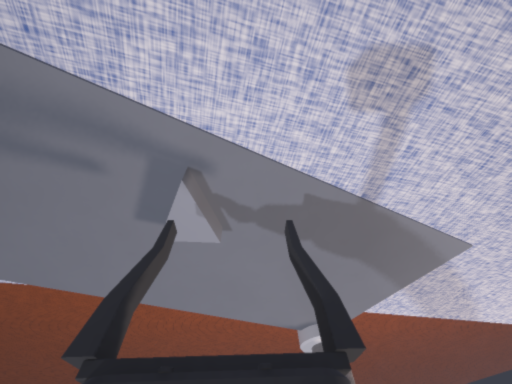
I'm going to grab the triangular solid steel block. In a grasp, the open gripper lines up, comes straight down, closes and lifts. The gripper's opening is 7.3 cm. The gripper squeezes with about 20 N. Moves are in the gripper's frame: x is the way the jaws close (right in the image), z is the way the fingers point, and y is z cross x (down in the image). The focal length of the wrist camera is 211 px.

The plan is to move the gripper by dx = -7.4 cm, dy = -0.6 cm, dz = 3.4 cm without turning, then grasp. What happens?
A finger hits the triangular solid steel block on the way in.

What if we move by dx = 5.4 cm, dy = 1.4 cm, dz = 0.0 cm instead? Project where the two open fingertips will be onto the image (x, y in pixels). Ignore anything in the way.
[257, 239] and [357, 239]

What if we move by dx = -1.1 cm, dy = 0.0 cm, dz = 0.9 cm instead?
[162, 217] and [267, 217]
